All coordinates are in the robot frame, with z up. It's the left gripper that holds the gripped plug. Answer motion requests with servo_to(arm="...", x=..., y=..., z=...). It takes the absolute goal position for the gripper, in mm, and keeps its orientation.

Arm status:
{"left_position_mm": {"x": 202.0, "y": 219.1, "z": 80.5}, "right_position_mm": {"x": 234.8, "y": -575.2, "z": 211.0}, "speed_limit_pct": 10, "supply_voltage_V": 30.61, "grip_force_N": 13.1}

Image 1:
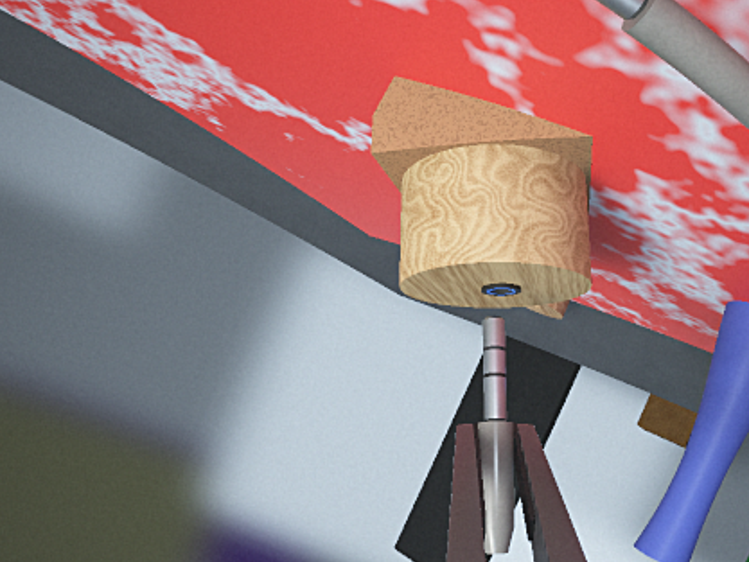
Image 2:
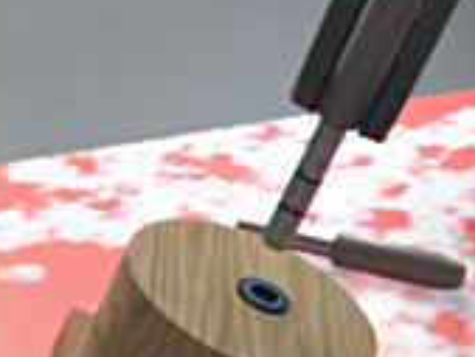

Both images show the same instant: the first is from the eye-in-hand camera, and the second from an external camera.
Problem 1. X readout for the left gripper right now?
202.0 mm
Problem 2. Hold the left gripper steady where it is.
servo_to(arm="left", x=202.0, y=219.1, z=80.5)
